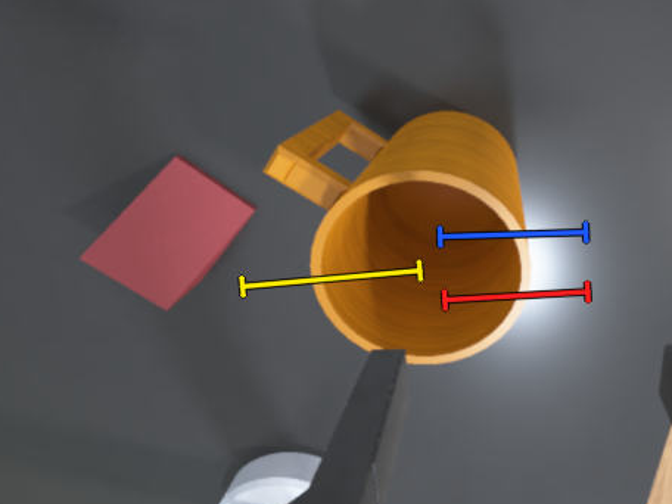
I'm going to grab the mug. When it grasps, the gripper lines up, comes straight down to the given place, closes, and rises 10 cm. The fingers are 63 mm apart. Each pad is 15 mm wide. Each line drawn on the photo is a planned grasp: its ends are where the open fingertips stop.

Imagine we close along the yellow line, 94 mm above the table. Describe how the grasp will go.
It's held firmly, and lifts cleanly.
